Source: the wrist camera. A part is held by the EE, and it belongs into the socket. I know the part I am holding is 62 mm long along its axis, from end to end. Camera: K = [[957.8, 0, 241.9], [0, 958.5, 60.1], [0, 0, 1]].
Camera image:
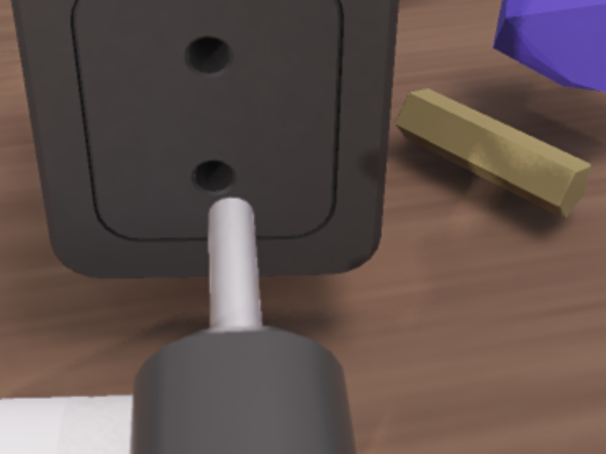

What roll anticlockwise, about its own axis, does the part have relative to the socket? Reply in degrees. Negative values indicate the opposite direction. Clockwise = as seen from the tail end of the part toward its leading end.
0
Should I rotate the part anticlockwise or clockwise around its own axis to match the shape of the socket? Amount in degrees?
0°
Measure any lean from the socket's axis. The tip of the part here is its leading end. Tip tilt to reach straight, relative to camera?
3° away from the camera.
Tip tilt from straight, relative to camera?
3° toward the camera.
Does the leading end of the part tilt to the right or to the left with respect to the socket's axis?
left
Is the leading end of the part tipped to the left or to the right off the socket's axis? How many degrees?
left, 2°
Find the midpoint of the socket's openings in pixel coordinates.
(211, 119)
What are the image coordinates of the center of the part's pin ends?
(232, 278)
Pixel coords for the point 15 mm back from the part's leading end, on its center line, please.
(238, 402)
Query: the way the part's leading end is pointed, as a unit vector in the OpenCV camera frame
[-0.04, -0.57, 0.82]
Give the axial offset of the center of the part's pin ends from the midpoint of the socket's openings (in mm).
28.6 mm
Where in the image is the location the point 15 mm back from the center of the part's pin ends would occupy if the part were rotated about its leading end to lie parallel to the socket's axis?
(232, 397)
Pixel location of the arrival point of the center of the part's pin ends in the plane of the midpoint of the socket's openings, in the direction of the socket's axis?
(233, 119)
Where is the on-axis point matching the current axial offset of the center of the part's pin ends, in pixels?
(206, 278)
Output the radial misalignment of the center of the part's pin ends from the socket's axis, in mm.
2.8 mm
